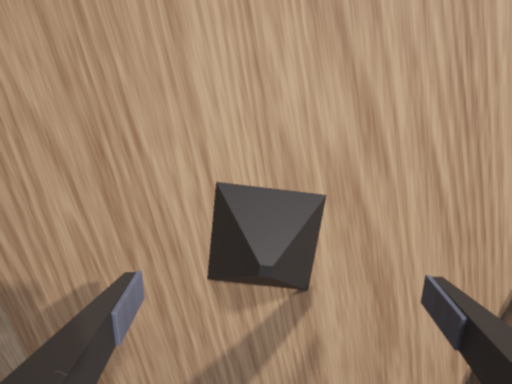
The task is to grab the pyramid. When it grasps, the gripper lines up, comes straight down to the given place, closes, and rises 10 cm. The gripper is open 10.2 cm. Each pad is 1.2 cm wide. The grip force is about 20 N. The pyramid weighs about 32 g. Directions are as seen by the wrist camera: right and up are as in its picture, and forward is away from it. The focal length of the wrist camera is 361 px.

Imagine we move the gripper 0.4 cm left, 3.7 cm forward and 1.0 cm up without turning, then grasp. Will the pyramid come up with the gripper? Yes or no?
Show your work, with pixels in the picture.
Open fingertips: (159, 243) and (377, 246)
Their height above the table: 1.5 cm
Way in: clear.
The fingers overlap it by 1.7 cm from their tips.
They meet a corner or a slope.
That's too steep for friction to hold.
Answer: No

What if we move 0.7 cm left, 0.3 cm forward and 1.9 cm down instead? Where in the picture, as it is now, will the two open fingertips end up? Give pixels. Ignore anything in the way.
(126, 331) and (398, 335)

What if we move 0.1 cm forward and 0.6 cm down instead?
(144, 300) and (421, 304)
